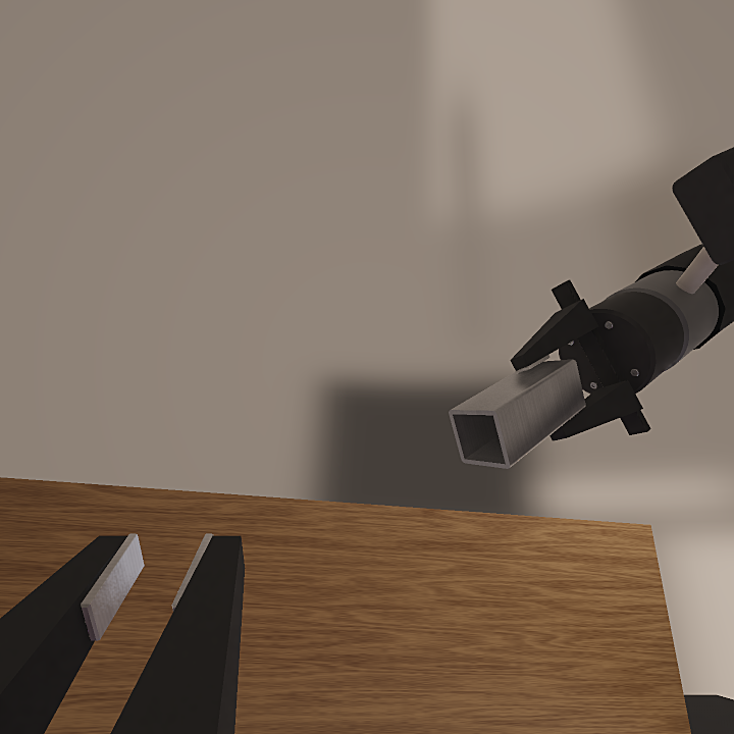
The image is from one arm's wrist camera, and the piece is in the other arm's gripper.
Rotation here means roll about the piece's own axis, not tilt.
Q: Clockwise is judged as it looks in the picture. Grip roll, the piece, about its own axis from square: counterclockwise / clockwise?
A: clockwise
